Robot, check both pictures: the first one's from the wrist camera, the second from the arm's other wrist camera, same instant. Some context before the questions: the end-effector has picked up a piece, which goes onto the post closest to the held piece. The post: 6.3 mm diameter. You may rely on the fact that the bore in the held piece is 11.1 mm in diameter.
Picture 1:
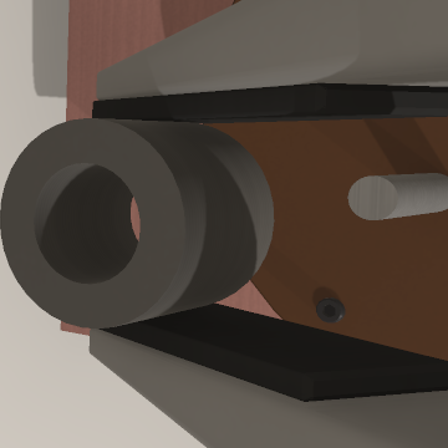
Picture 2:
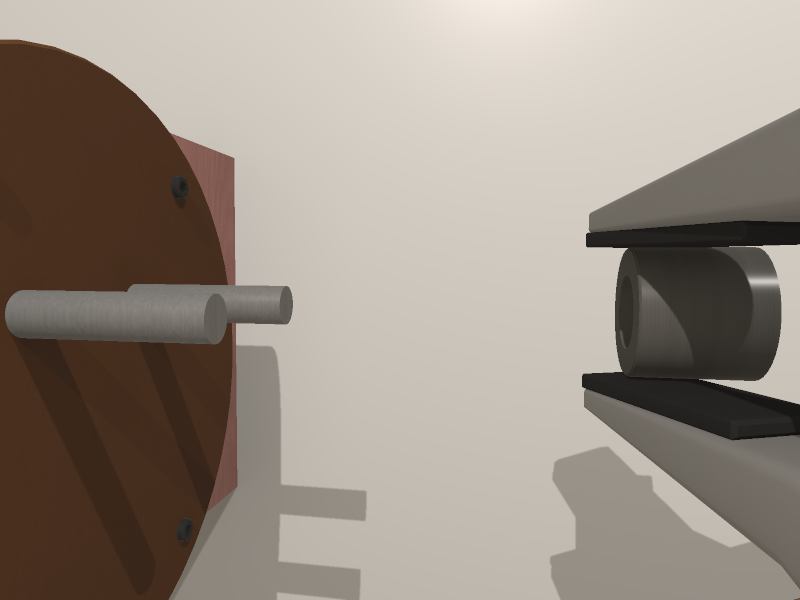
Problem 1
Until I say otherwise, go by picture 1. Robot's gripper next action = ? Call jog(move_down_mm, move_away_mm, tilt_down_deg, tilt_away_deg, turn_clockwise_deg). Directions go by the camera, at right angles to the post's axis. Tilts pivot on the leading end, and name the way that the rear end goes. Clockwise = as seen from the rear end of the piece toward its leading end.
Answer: jog(0.1, -0.7, 0, 0, 0)
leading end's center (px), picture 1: [179, 214]
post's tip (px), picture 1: [372, 198]
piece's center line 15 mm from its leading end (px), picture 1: [98, 222]
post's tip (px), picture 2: [286, 305]
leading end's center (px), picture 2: [625, 311]
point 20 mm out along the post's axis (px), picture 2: [408, 307]
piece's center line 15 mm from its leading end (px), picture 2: [734, 313]
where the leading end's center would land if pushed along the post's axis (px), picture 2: [288, 305]
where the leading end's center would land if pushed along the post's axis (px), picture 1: [366, 197]
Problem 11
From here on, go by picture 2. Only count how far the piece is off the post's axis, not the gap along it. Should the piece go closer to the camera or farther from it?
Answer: Closer
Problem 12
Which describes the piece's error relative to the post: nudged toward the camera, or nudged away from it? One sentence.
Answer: It's nudged away from the camera.
